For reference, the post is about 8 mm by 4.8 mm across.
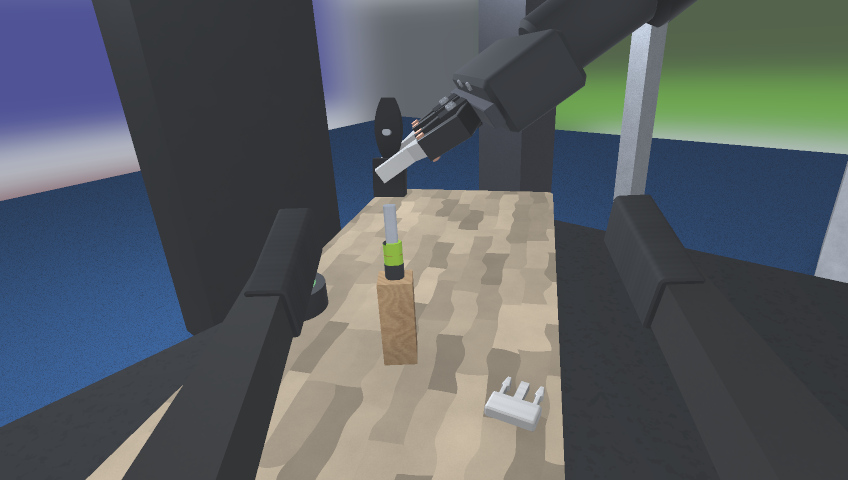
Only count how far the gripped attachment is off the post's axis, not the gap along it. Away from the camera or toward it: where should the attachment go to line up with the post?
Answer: Away from it
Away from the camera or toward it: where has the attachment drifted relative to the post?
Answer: Toward it
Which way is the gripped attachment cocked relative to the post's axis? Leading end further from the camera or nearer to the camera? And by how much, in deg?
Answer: nearer, 11 deg
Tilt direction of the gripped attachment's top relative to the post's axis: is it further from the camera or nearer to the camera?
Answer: further
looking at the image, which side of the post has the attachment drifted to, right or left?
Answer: right
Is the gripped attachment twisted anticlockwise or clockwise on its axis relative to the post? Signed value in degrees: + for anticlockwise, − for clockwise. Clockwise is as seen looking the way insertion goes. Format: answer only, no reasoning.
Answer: -4
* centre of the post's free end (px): (389, 205)
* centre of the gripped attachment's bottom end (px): (390, 195)
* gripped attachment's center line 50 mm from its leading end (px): (388, 110)
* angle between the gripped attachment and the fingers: 55 deg
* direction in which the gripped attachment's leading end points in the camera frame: [0.01, 0.98, 0.20]
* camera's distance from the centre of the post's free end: 29.5 cm
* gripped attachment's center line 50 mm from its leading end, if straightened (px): (384, 111)
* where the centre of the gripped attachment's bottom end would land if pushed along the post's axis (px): (391, 207)
